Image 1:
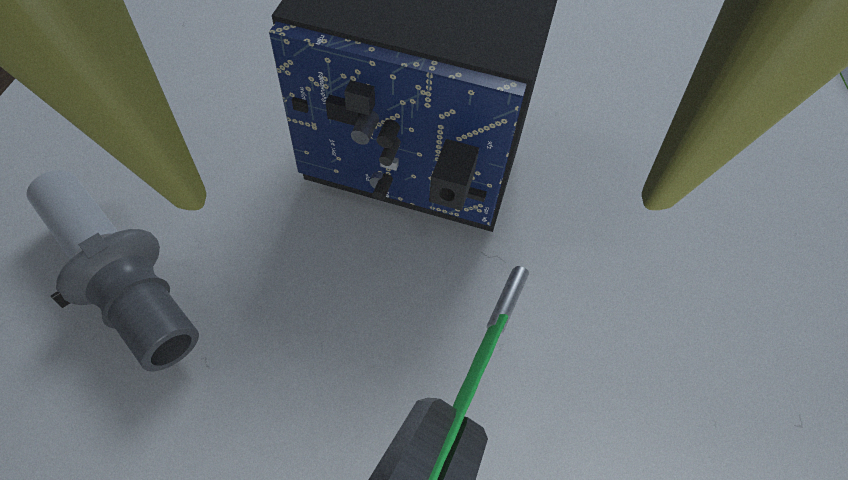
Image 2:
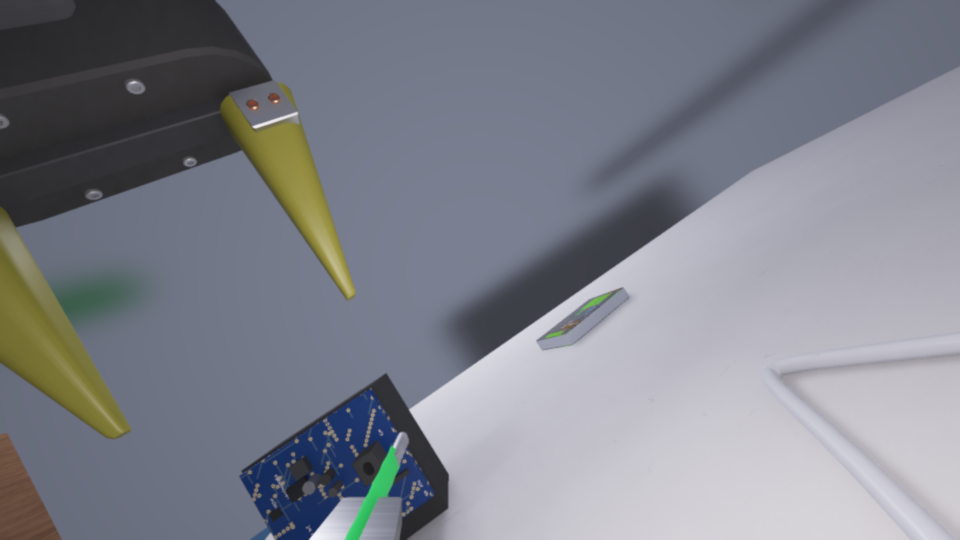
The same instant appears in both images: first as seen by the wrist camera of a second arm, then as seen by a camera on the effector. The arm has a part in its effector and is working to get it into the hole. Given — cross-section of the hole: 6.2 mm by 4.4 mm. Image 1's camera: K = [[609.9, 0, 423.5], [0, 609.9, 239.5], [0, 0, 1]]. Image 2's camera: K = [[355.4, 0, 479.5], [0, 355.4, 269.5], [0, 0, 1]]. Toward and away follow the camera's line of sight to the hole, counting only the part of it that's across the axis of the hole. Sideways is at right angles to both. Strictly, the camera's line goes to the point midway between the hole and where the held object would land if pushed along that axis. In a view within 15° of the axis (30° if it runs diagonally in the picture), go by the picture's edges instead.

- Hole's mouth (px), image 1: (446, 195)
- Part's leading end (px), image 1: (520, 271)
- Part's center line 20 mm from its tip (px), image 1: (491, 338)
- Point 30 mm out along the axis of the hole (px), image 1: (415, 282)
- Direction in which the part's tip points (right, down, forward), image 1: [0.43, -0.79, 0.43]
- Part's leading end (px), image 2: (403, 438)
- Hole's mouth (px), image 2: (368, 469)
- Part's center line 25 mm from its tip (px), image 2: (387, 474)
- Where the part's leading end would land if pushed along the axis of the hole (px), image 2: (409, 423)
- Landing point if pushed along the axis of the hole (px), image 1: (537, 206)
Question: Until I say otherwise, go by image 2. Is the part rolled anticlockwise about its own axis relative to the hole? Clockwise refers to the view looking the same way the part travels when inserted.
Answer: No
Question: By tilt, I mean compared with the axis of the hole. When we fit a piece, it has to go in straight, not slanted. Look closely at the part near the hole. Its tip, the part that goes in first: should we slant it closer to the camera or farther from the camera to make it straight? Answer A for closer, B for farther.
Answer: B
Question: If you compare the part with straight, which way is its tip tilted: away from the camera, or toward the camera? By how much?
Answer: Toward the camera, 9 degrees
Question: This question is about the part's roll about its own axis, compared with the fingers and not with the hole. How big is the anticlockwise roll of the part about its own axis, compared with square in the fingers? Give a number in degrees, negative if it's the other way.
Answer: 16
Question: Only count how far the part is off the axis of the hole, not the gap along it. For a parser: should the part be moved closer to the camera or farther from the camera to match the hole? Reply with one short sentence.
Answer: It should be moved farther from the camera.
